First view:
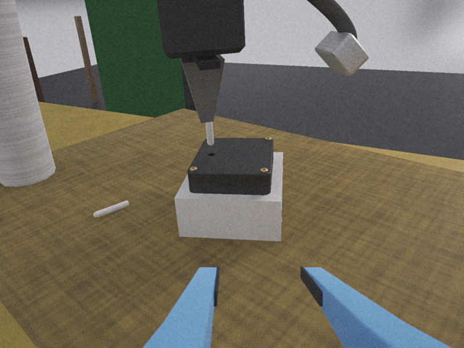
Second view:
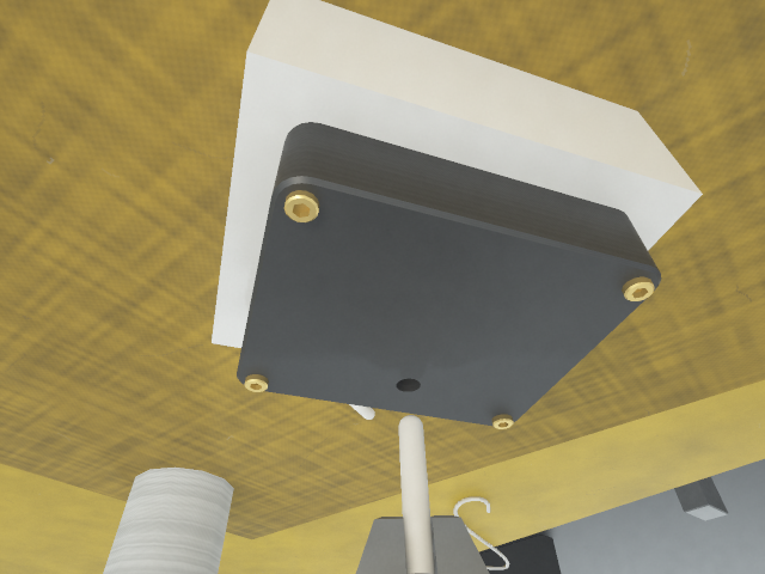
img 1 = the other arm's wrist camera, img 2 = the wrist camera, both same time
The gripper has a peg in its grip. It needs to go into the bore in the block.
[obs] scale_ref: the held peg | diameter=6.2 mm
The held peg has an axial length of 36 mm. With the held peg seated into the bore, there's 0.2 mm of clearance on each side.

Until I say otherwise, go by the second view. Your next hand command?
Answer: It's lined up and straight, so push it straight in.
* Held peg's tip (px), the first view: (210, 145)
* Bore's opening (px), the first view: (211, 154)
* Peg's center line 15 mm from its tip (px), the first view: (209, 129)
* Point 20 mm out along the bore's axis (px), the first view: (210, 134)
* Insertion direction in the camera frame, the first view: [0.05, 0.90, 0.44]
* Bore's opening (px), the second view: (408, 385)
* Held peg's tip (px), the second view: (410, 416)
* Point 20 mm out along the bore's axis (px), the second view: (412, 457)
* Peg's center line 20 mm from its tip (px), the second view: (415, 497)
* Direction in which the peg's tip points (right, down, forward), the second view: [-0.02, -0.74, 0.68]
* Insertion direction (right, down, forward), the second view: [-0.01, -0.73, 0.69]
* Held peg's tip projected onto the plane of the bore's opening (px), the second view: (408, 385)
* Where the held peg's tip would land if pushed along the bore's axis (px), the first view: (211, 154)
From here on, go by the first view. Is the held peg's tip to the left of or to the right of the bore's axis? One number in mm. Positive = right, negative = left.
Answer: 0
